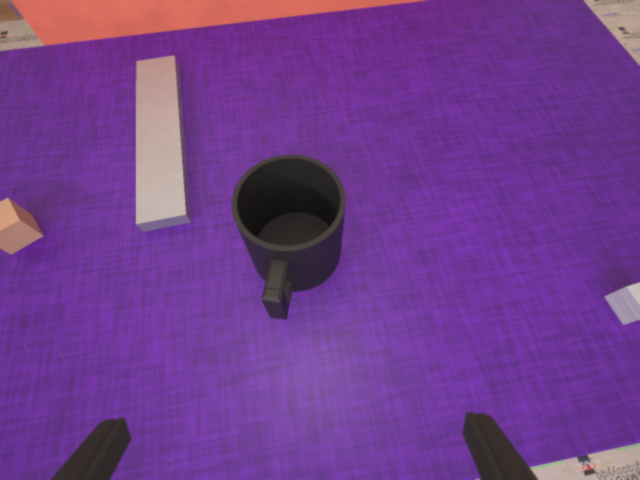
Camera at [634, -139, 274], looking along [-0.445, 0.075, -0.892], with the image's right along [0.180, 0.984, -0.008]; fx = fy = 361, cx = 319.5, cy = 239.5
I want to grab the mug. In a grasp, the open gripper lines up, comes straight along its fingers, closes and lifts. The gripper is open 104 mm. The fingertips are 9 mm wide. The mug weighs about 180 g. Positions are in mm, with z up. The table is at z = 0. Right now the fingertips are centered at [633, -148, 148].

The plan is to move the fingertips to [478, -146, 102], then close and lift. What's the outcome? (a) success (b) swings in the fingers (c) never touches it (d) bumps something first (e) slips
c

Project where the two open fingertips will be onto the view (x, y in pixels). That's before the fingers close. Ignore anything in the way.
[181, 146] and [350, 144]

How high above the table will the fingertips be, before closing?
102 mm
